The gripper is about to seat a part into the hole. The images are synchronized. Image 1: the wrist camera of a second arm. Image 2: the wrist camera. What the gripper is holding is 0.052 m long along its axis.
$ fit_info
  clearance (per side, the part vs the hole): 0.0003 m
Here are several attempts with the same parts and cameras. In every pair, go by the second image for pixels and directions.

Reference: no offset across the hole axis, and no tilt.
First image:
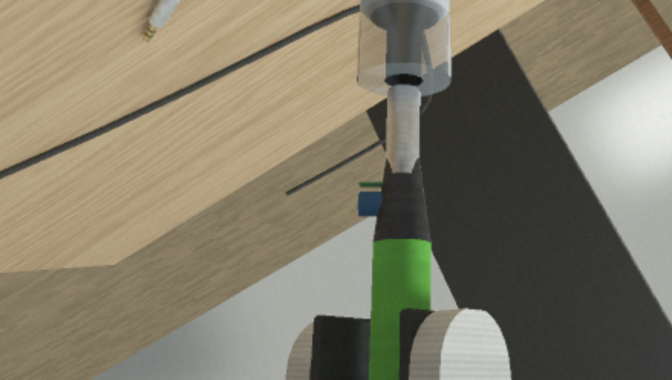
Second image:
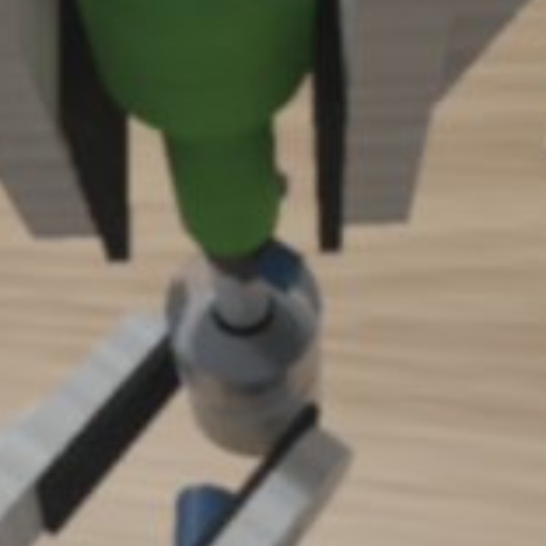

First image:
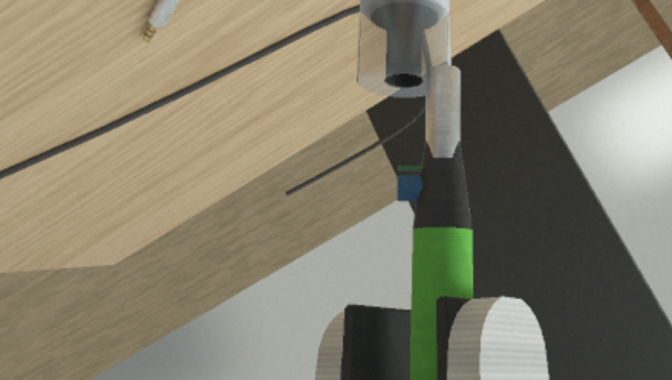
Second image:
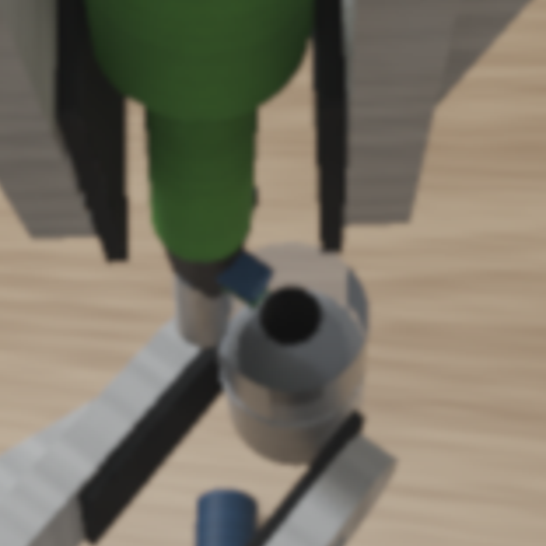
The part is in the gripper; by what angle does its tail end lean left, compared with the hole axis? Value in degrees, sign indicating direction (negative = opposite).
-4
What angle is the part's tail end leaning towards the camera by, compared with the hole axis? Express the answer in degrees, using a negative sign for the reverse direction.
-3
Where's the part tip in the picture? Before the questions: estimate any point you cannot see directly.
(202, 323)
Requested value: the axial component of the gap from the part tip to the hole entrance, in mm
0.3 mm
